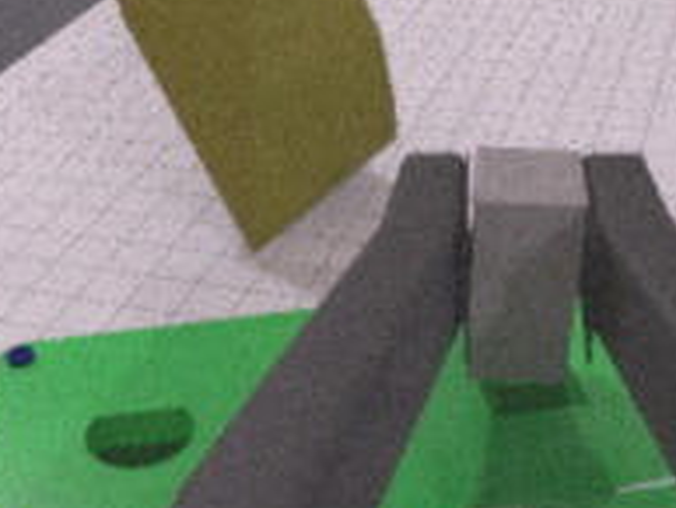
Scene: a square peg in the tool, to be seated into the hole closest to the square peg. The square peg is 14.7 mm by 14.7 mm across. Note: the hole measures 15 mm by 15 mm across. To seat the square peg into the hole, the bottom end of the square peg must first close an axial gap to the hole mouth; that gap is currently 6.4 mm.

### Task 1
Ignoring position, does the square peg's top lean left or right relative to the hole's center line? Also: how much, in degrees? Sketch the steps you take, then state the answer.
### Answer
Tip at [515, 349]
30 mm back along its center line: [529, 178]
If it were straight, that would be at [517, 172]
The difference has a component of 11.8 px right
At about 7.3 px/mm, that's 11.8 / 7.3 = 1.6 mm
Its top leans asin(1.6 / 30) = 3° that way, so its tip points left
Final answer: 3 degrees right

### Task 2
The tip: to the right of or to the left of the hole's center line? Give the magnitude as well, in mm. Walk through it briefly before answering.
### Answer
Tip at [515, 349], hole at [528, 380]
Gap along the axis ≈ 6.4 mm
Pushed straight in, it lands at [514, 383]
Its miss has a component of 13.5 px left
Scale that way ≈ 6.52 px/mm
Offset = 13.5 / 6.52 = 2.1 mm
Final answer: 2.1 mm left

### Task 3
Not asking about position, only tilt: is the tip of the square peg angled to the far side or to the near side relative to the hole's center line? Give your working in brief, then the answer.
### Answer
If it were straight, the square peg would be seen about 54° from end-on
It's seen about 51° from end-on
Its top leans 54 - 51 = 3° to the near side, so its tip points to the far side
Final answer: far side

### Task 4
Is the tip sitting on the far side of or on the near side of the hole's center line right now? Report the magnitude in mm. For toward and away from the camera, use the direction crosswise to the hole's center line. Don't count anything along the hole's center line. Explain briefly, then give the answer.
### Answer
Tip at [515, 349], hole at [528, 380]
Gap along the axis ≈ 6.4 mm
Pushed straight in, it lands at [514, 383]
Its miss has a component of 2.9 px to the near side
Scale that way ≈ 3.95 px/mm
Offset = 2.9 / 3.95 = 0.7 mm
Final answer: 0.7 mm to the near side

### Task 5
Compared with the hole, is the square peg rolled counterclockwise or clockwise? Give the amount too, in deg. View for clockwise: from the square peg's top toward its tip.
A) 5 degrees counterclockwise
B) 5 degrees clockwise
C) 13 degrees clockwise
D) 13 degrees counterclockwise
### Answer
C

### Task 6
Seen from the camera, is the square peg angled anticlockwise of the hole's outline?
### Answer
No
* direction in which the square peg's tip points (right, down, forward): [-0.05, 0.83, 0.56]
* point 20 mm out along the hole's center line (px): [530, 270]
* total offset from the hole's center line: 2.2 mm
